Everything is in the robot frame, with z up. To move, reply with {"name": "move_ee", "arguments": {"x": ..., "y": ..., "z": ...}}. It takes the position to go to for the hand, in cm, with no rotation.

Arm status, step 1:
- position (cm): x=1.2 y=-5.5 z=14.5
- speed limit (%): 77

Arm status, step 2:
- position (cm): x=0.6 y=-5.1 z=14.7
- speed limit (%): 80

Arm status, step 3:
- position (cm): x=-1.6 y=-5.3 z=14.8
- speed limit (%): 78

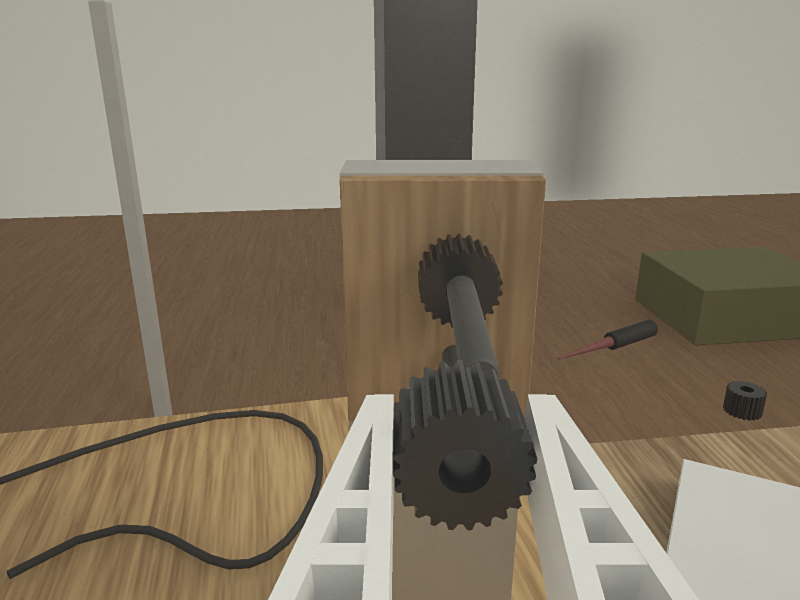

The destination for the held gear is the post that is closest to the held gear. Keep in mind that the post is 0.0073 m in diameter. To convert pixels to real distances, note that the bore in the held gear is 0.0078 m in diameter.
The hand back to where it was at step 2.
{"name": "move_ee", "arguments": {"x": 0.6, "y": -5.1, "z": 14.7}}
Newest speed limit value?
78%
